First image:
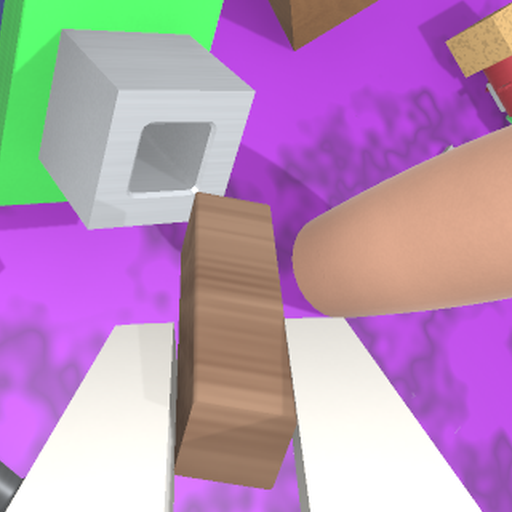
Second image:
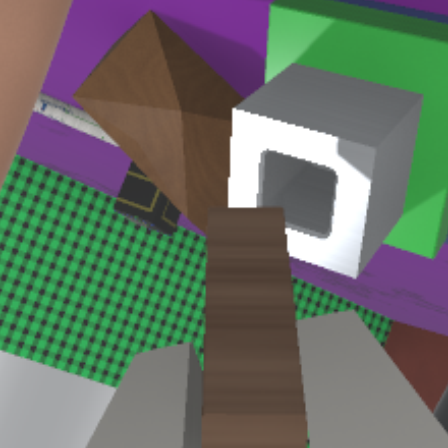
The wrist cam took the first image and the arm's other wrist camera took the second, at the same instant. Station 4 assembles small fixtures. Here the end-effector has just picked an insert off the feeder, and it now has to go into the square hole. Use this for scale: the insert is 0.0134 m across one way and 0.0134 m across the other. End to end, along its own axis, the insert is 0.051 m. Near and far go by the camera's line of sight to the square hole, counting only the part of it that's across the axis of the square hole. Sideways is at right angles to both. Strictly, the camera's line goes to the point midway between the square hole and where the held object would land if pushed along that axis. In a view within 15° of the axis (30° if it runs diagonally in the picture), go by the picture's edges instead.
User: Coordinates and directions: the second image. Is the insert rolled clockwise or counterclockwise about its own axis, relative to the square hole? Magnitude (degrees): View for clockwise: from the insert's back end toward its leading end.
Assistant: Counterclockwise, 2°
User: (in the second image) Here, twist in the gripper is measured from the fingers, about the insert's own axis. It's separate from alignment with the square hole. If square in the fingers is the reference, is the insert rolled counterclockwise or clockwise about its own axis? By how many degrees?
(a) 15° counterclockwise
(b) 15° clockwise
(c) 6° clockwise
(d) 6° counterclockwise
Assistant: b
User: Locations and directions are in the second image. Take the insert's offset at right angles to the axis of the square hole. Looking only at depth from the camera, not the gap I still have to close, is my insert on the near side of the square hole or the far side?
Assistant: It's on the near side.
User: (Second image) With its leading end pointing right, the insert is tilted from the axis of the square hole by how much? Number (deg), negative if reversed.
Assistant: -23
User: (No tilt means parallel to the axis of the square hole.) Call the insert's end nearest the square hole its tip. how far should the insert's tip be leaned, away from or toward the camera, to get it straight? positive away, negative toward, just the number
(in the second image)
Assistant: -18°
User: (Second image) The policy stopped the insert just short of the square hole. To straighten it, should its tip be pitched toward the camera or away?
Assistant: Its tip should be pitched toward the camera.
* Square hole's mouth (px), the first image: (172, 160)
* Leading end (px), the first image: (225, 229)
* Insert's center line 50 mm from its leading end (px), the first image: (234, 442)
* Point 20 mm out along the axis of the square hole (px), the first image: (223, 216)
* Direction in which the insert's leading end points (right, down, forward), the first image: [0.02, -0.51, 0.86]
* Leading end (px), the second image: (245, 238)
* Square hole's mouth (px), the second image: (295, 194)
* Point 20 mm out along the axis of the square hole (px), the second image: (248, 242)
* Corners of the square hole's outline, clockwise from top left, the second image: (263, 150), (335, 171), (326, 237), (258, 215)
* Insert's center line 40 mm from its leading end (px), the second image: (251, 393)
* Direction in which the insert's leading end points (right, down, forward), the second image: [0.02, -0.51, 0.86]
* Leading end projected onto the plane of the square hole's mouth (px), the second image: (295, 186)
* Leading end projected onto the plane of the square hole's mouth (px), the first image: (170, 168)
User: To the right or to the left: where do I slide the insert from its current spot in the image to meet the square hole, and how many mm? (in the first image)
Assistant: To the right, 1.3 mm
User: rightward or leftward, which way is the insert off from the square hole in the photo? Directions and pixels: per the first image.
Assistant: leftward
